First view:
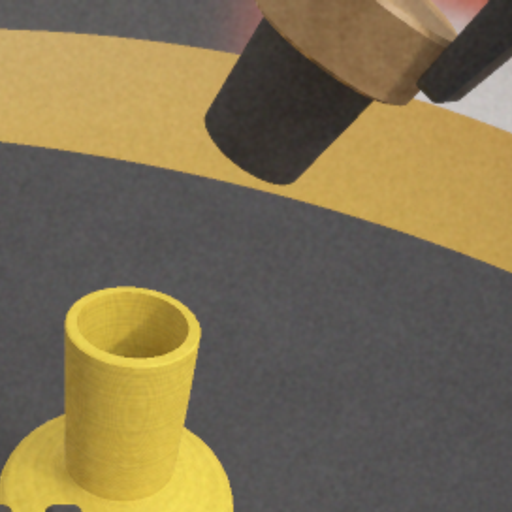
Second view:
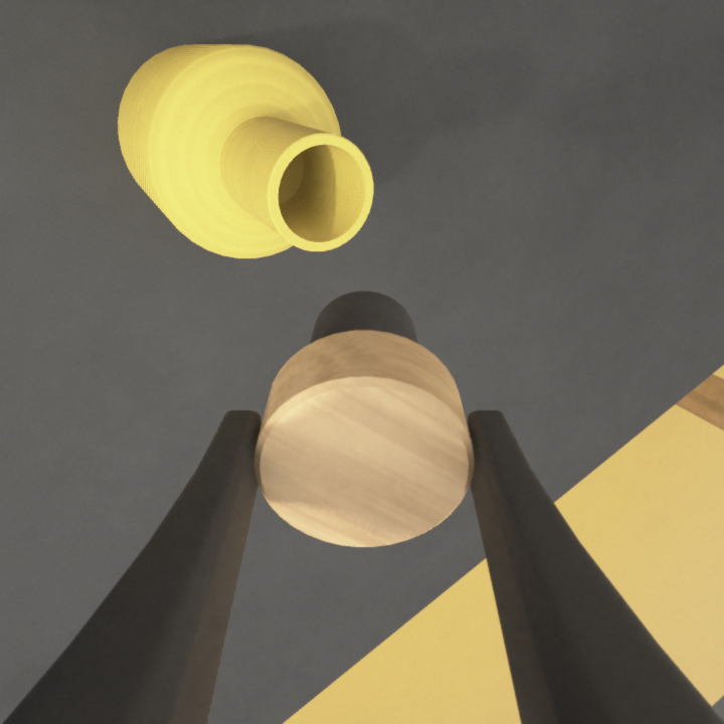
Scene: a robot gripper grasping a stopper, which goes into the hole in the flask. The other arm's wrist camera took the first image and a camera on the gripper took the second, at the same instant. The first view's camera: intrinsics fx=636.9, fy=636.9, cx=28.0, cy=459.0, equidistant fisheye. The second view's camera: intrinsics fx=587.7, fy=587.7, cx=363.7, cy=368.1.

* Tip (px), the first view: [253, 143]
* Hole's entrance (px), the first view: [133, 322]
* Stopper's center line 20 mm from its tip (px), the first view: [307, 73]
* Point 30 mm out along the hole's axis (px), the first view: [142, 201]
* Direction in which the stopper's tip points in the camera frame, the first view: [-0.28, 0.34, 0.90]
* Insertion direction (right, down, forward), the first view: [0.04, 0.67, 0.75]
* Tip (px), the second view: [364, 338]
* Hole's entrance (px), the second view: [323, 195]
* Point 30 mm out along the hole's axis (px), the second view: [378, 222]
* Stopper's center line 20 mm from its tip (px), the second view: [364, 387]
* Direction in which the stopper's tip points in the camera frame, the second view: [0.00, -0.51, 0.86]
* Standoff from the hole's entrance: 41.6 mm
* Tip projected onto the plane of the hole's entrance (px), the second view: [294, 279]
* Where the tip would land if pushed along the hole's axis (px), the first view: [225, 308]
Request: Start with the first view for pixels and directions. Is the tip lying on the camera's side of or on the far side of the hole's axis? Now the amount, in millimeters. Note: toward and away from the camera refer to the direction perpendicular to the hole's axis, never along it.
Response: 11.7 mm to the far side
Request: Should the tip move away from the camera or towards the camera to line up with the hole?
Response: Towards
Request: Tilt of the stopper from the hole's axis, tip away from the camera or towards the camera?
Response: Away
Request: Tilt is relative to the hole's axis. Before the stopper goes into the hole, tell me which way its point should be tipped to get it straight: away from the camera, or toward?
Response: Toward
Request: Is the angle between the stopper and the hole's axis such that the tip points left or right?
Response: Left
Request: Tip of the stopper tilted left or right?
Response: Left
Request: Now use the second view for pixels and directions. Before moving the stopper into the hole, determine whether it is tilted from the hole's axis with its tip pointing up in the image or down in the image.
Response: Up
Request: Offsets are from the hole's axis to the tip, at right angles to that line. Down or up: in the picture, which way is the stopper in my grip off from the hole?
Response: down
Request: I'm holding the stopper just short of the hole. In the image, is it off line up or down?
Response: down
